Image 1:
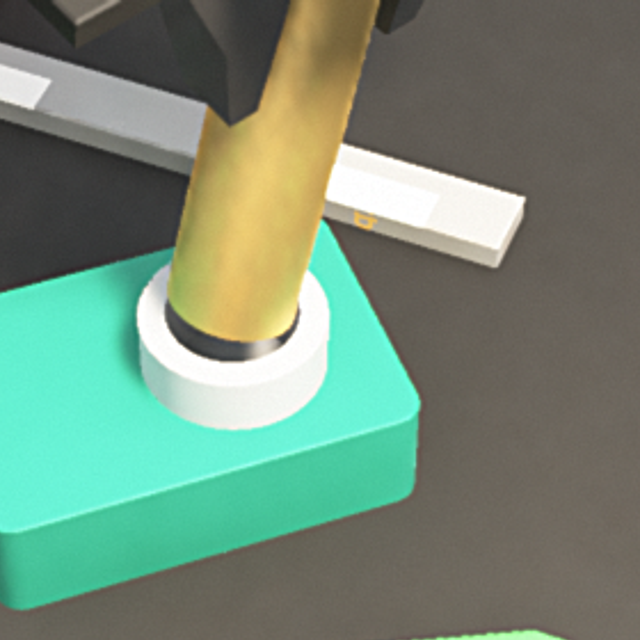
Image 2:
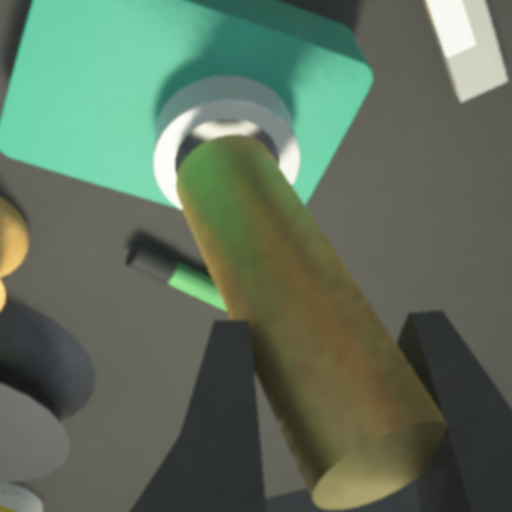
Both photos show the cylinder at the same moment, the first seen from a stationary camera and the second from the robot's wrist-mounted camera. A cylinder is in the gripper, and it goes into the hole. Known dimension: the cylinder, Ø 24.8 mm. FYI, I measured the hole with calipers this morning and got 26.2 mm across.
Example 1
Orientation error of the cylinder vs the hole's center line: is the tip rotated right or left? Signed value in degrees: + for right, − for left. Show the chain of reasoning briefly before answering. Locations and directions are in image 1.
Tip at (231, 299)
50 mm back along its center line: (287, 72)
If it were straight, that would be at (225, 95)
The difference has a component of 62.2 px right
At about 5.75 px/mm, that's 62.2 / 5.75 = 10.8 mm
Its rear end leans asin(10.8 / 50) = 12° that way, so its tip points left
Answer: -12
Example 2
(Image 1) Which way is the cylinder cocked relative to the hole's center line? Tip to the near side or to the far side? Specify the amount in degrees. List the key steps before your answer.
If it were straight, the cylinder would be seen about 44° from end-on
It's seen about 54° from end-on
Its rear end leans 54 - 44 = 10° to the far side, so its tip points to the near side
Answer: Near side, 10 degrees
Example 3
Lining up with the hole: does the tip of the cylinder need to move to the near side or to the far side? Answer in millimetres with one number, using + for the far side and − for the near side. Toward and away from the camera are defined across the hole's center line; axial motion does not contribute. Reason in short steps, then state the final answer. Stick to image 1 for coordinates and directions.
Image 1: tip at (231, 299), hole at (232, 312)
Image 2: tip at (224, 177), hole at (227, 164)
Let g be the gap along the axis, d the offset away from image 1's camera, and s the offset to the right in image 1
s ≈ -0.2 mm
In image 1 it looks 2.4 mm out along the axis: 0.69 g + 0.73 d = 2.4
In image 2 it looks 3.0 mm out along the axis: 0.57 g - 0.58 d + 0.58 s = 3.0
Solving: g = 4.5 mm, d = -1.0 mm
Answer: 1.0
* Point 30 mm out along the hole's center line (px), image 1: (229, 196)
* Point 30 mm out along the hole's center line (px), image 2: (234, 245)
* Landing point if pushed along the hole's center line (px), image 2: (223, 166)
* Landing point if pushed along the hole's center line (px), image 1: (231, 316)
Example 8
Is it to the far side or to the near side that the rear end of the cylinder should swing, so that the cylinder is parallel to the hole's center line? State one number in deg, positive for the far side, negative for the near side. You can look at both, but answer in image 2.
-3
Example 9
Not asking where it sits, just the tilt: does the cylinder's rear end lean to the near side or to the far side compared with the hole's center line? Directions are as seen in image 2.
Far side
